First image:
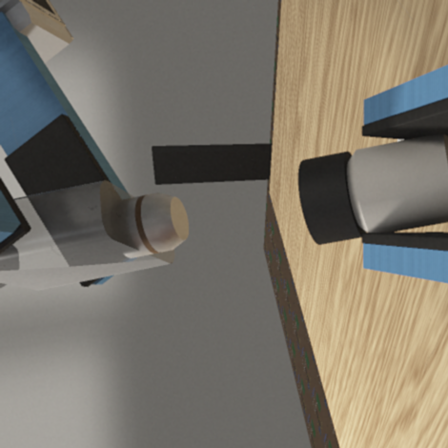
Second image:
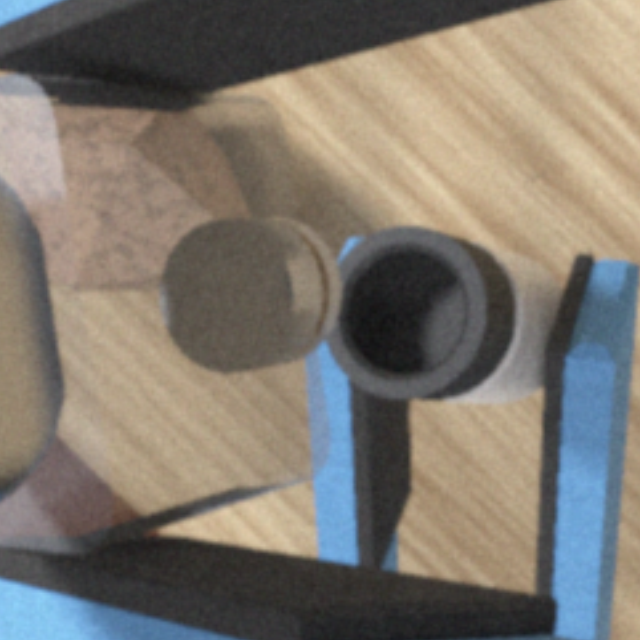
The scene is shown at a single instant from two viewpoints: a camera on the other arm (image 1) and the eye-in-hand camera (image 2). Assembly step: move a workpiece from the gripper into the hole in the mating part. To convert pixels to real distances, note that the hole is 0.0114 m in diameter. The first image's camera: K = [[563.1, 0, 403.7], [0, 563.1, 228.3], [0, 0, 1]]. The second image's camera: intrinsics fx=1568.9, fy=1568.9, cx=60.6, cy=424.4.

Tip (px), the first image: (179, 218)
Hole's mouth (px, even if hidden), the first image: (312, 202)
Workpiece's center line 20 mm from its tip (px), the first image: (75, 239)
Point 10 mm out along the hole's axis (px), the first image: (261, 211)
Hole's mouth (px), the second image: (401, 312)
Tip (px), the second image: (292, 289)
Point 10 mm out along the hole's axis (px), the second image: (357, 304)
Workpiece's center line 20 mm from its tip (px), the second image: (150, 305)
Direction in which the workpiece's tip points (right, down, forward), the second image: [0.59, -0.12, 0.79]
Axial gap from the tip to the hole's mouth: 26 mm
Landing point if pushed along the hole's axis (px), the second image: (418, 311)
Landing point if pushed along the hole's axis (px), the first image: (311, 193)
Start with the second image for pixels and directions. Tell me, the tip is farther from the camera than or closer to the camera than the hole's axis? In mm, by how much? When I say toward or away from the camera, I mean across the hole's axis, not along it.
2 mm closer
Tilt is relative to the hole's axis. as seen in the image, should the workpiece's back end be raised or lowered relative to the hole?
it should be raised.
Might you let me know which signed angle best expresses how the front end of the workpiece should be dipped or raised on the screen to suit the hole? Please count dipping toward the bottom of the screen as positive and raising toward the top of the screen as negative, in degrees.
+8°
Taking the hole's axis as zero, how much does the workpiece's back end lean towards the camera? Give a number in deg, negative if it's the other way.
-1
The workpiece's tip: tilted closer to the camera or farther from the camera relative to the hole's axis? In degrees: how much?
1° closer
